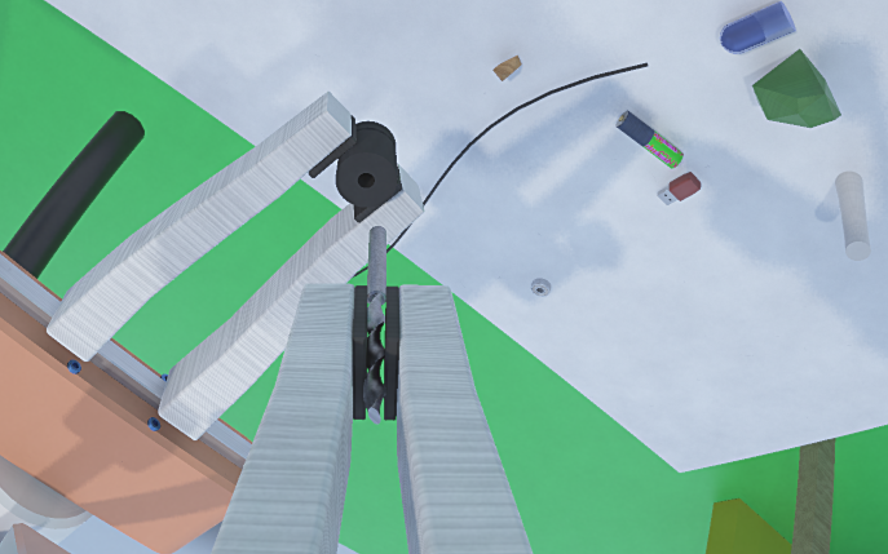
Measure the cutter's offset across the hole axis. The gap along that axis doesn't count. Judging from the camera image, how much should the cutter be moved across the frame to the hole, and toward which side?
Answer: 3.4 mm toward the left
